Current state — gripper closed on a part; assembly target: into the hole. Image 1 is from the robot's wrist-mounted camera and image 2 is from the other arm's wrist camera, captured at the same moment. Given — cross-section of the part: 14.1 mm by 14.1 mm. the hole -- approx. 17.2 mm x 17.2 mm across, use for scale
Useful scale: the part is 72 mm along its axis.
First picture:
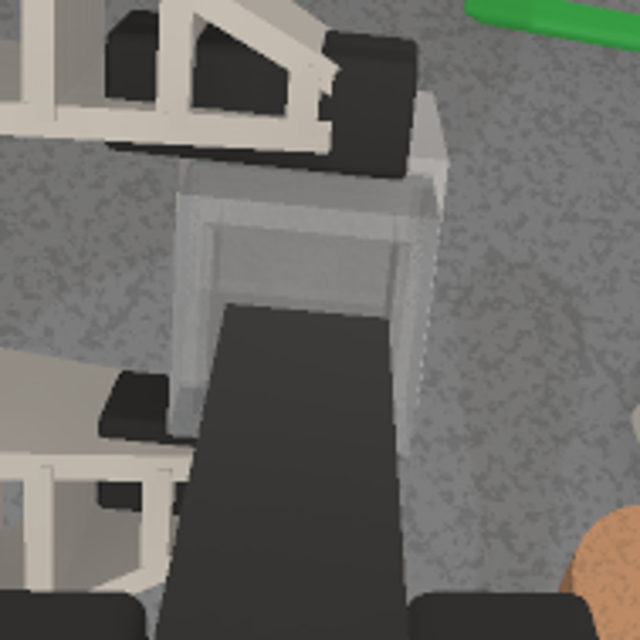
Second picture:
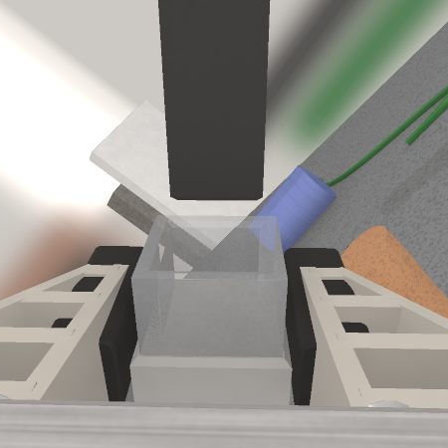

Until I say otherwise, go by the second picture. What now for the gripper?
It's lined up and straight, so guide it straight in.
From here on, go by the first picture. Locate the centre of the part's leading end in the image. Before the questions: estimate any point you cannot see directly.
(301, 382)
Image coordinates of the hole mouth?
(298, 330)
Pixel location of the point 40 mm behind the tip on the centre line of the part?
(284, 608)
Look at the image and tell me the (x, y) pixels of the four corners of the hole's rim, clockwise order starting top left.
(213, 234), (399, 251), (379, 421), (203, 406)
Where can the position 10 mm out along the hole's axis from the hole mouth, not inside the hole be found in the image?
(295, 369)
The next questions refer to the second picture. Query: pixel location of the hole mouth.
(213, 243)
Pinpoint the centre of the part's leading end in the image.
(218, 186)
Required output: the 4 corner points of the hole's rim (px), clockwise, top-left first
(171, 222), (259, 223), (264, 268), (156, 267)
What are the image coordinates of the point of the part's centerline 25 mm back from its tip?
(216, 20)
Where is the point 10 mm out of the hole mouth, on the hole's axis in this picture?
(212, 189)
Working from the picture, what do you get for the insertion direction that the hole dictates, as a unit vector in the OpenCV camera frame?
[0.01, 0.89, 0.45]
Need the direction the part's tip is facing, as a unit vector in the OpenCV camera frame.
[0.01, 0.89, 0.45]
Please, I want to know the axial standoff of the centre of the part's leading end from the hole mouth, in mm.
10.3 mm
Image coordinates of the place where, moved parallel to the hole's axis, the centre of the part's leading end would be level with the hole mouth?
(218, 241)
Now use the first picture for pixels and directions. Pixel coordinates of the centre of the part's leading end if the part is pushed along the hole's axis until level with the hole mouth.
(304, 341)
